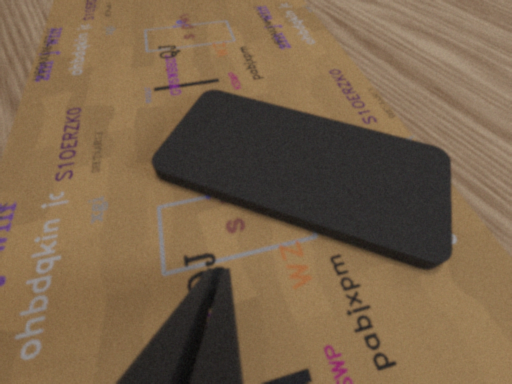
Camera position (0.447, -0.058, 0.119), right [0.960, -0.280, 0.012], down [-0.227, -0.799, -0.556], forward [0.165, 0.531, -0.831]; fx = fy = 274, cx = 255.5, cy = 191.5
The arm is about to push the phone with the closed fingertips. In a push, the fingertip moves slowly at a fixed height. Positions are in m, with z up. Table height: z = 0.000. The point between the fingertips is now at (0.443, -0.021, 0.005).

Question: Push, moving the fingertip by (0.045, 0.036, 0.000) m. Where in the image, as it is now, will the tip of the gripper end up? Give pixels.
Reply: (289, 183)

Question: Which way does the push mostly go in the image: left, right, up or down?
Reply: up

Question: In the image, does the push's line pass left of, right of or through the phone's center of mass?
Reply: Through it

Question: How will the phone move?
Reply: It slides along with almost no turn.
